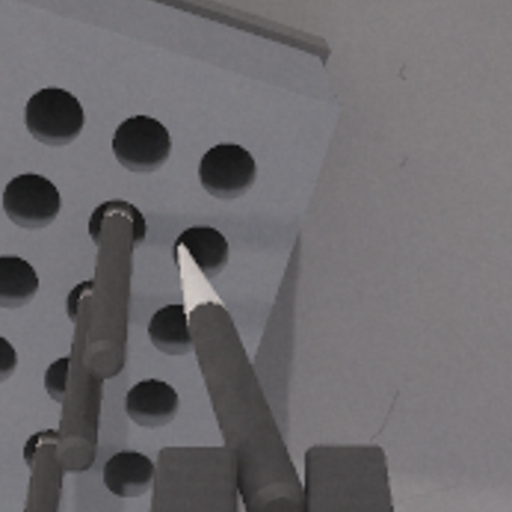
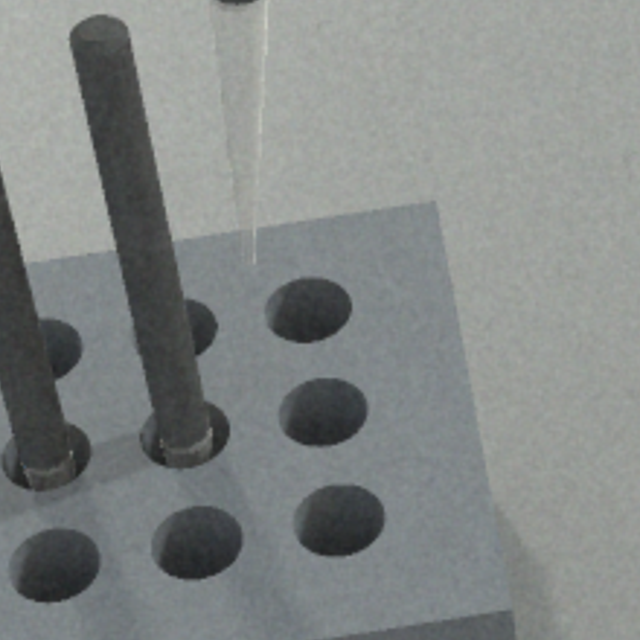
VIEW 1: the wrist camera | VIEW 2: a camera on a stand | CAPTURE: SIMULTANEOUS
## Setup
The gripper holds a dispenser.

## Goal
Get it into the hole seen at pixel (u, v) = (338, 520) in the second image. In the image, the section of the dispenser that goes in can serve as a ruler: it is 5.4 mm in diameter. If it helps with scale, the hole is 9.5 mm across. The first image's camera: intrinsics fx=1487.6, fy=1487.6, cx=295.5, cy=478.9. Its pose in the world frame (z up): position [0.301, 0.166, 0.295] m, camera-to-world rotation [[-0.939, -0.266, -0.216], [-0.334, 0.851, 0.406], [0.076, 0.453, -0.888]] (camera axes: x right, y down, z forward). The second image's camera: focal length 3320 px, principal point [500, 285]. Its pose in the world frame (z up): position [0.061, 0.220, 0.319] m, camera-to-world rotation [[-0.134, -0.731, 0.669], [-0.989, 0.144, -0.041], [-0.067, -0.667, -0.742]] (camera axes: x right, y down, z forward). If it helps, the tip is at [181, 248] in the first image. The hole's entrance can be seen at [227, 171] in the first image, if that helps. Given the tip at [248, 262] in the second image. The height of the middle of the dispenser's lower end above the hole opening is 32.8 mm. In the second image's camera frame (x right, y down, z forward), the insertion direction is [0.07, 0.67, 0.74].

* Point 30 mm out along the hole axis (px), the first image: [234, 226]
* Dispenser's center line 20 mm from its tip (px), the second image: [242, 122]
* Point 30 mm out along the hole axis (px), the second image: [306, 326]
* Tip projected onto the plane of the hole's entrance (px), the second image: [287, 476]
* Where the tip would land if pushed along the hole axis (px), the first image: [179, 185]

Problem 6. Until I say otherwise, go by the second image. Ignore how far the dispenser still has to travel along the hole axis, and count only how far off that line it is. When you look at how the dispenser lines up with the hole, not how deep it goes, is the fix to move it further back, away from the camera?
No

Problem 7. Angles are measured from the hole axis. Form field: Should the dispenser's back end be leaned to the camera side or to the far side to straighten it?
The back end should be leaned 3° to the far side.

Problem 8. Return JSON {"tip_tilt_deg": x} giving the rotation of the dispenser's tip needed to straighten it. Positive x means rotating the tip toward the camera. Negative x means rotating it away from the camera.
{"tip_tilt_deg": 3}

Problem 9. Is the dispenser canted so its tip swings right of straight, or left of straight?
Left

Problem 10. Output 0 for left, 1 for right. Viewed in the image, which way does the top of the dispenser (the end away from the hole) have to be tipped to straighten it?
0

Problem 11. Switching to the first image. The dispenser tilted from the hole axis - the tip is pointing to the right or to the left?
Left

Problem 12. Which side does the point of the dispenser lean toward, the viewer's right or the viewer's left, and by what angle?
The viewer's left, 5°
